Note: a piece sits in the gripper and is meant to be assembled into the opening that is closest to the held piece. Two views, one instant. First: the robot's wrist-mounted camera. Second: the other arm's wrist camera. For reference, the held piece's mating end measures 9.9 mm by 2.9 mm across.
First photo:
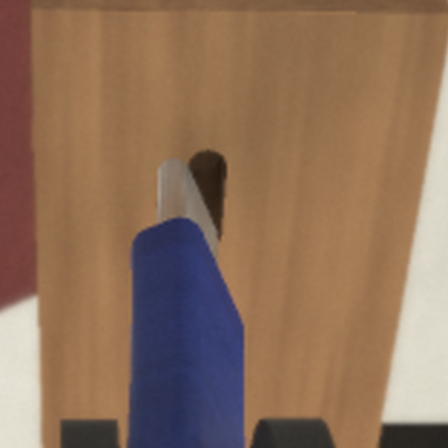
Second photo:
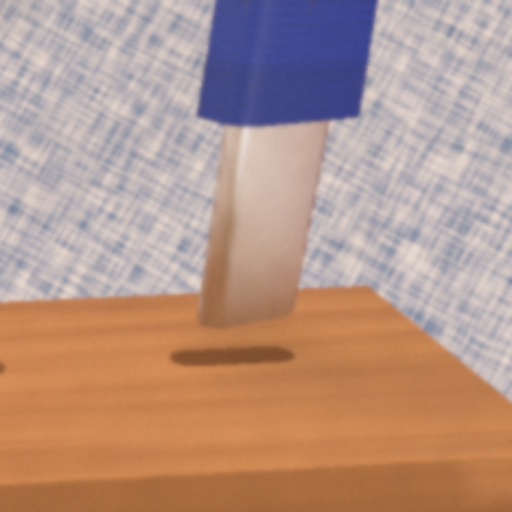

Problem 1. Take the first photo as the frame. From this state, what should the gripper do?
Tilt the piece's back end 3° further from the camera, pivoting on its leading end. Roll it 25° clockwise, as seen from its back end. Move the piece 1.6 mm to the right and 1.5 mm further from the camera. Then push it straight in.
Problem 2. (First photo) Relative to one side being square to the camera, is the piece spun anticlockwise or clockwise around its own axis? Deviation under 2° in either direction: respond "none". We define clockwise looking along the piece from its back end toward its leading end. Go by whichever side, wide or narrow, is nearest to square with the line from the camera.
anticlockwise
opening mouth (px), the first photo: (205, 201)
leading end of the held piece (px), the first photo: (188, 202)
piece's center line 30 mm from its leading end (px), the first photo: (188, 376)
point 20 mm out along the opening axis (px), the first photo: (205, 316)
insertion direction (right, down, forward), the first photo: [0.09, -0.66, 0.74]
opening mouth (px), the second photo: (231, 356)
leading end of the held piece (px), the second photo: (245, 316)
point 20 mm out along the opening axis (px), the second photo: (259, 108)
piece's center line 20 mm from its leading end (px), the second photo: (287, 64)
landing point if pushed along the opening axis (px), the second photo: (242, 348)
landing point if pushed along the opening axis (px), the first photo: (188, 188)
